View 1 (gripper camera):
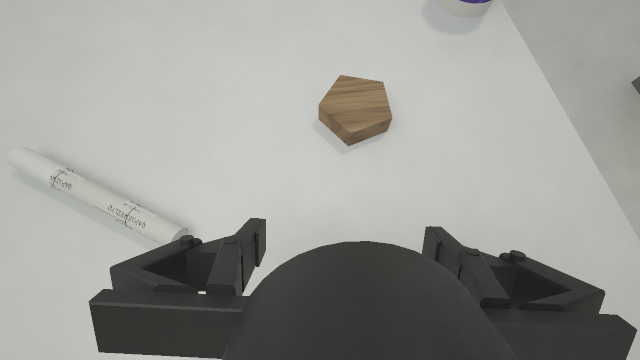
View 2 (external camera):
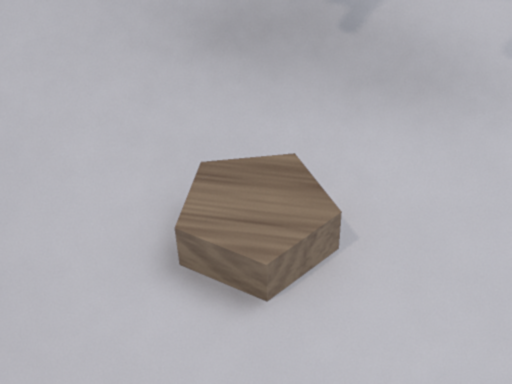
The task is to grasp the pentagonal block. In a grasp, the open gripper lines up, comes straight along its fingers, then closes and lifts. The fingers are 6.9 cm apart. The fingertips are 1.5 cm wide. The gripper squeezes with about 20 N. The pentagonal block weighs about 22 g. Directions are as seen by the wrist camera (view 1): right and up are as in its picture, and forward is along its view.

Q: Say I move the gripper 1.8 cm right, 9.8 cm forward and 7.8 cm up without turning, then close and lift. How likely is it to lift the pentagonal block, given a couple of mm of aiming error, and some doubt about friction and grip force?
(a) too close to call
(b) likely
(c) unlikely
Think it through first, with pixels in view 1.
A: Open fingertips: [312, 111] and [401, 114]
Their height above the table: 1.0 cm
Way in: clear.
The fingers overlap it by 1.6 cm from their tips.
Width at the pads: 5.4 cm
Once gripped, the pads press on it head-on.
Weight: about 22 g
Center of mass: [355, 109]
The pads can hold that.
Answer: b
